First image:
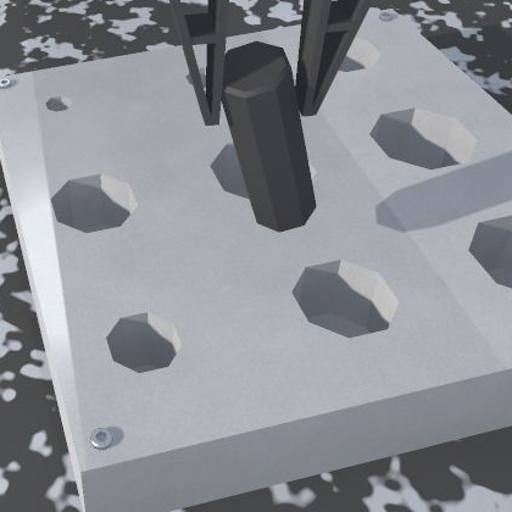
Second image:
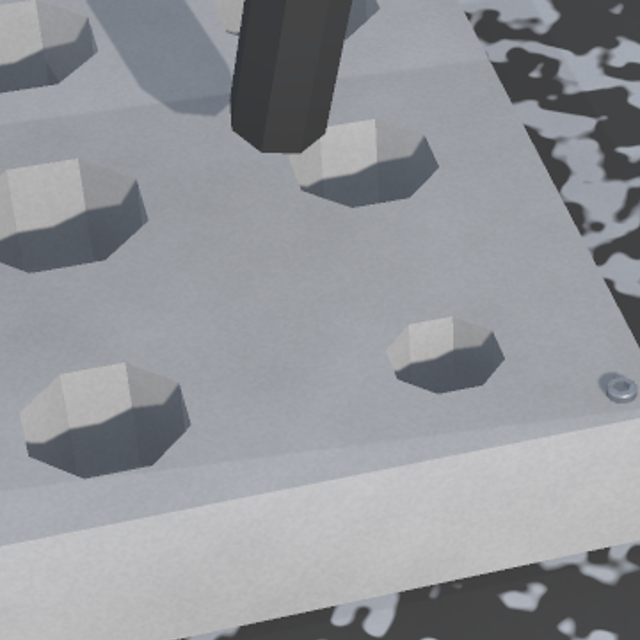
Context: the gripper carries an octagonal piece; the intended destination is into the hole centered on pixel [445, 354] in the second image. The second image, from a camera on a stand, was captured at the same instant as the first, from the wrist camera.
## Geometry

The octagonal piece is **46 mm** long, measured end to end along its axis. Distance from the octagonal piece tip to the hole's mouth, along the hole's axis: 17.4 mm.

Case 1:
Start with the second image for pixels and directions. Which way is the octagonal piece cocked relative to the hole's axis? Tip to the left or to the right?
Left
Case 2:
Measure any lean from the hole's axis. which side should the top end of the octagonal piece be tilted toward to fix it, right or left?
left
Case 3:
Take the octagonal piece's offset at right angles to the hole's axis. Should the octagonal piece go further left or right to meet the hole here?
right
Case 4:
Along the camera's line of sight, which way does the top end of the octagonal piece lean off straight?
Toward the camera
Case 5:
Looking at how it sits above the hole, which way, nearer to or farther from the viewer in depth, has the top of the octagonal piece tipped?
Toward the viewer
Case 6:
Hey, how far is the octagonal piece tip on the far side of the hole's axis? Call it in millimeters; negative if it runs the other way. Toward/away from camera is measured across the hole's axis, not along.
33.5
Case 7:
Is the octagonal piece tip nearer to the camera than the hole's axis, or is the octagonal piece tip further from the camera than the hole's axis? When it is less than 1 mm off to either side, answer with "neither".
Further
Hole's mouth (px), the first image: (143, 341)
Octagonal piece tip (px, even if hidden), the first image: (283, 207)
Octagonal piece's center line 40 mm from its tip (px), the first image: (255, 87)
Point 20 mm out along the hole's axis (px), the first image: (142, 279)
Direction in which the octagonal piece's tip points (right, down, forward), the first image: [0.32, 0.61, 0.72]
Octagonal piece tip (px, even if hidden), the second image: (277, 120)
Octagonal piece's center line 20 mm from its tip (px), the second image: (293, 26)
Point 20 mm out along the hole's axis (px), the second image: (442, 241)
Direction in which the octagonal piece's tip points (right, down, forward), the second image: [-0.22, 0.53, 0.82]
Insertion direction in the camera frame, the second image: [-0.02, 0.74, 0.68]
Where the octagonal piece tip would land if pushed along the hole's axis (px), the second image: (284, 216)
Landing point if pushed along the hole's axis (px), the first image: (276, 260)
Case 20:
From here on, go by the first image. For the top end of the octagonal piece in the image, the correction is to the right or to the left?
right
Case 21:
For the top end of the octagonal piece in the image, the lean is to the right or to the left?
left
